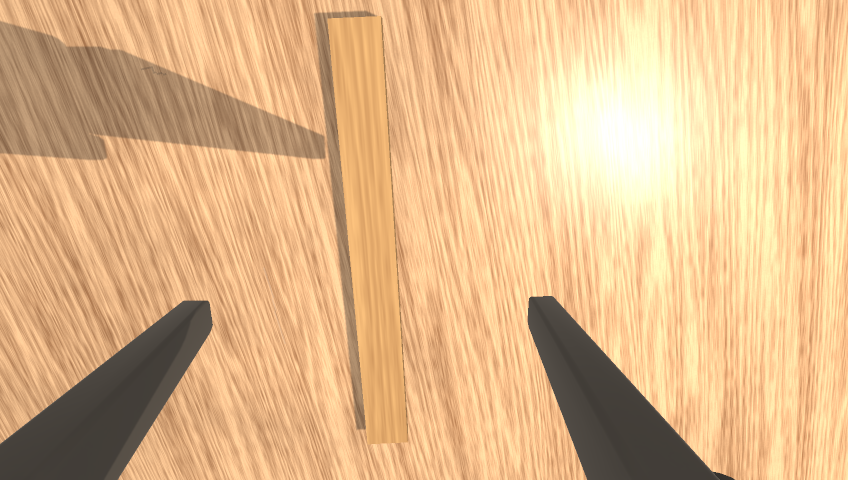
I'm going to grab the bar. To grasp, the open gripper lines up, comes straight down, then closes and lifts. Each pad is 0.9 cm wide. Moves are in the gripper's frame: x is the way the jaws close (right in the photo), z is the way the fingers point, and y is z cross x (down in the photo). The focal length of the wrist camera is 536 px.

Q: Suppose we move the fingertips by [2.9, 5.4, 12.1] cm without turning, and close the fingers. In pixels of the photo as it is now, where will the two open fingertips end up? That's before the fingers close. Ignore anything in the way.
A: [373, 296] and [529, 294]

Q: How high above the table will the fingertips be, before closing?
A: 0.7 cm

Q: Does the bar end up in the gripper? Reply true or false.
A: false

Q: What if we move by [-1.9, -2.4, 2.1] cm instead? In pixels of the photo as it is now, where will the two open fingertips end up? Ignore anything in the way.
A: [152, 195] and [445, 193]
